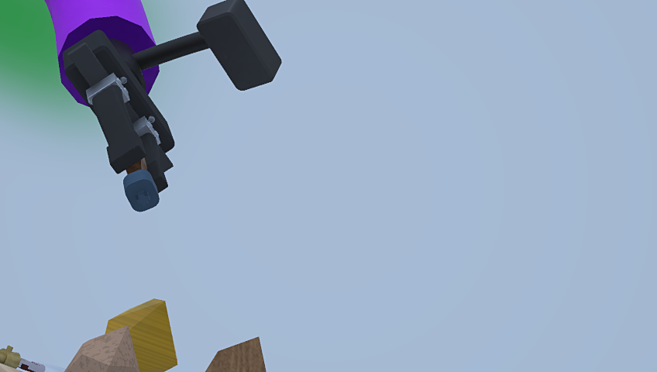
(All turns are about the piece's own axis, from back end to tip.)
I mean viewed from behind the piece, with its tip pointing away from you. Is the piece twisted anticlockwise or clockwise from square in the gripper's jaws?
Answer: Anticlockwise
